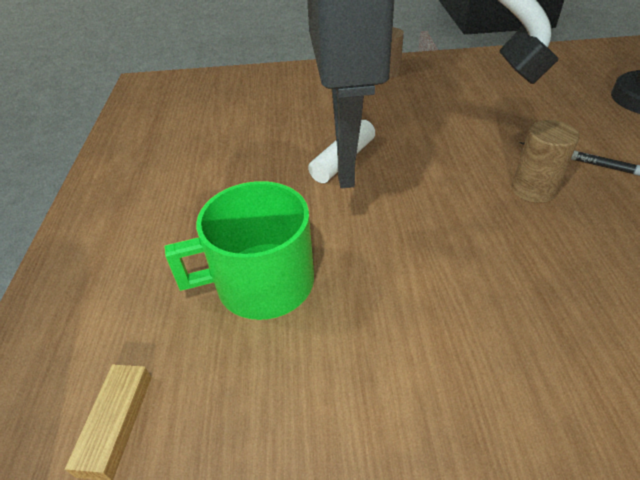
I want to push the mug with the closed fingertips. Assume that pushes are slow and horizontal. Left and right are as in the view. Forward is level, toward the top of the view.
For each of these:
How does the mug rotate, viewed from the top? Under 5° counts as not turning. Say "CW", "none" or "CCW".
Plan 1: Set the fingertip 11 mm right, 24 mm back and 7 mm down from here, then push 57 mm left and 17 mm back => none
